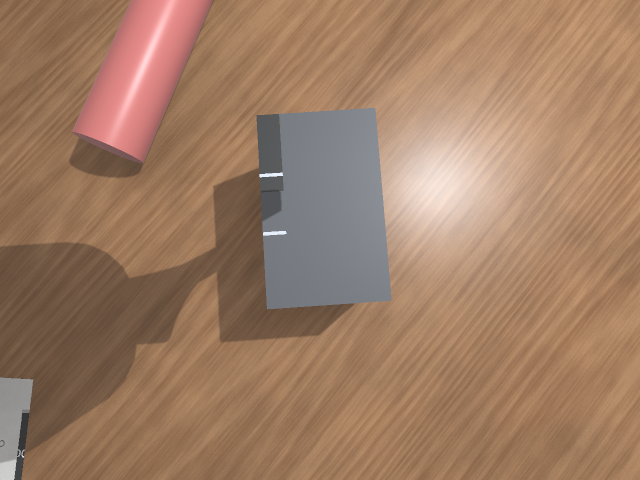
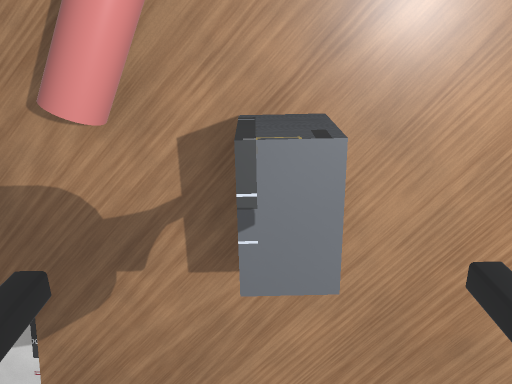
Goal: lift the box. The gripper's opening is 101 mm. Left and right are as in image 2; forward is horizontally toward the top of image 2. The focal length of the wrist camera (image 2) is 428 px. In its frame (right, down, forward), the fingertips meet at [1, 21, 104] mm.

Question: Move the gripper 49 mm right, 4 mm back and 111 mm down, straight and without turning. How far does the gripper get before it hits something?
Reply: About 115 mm
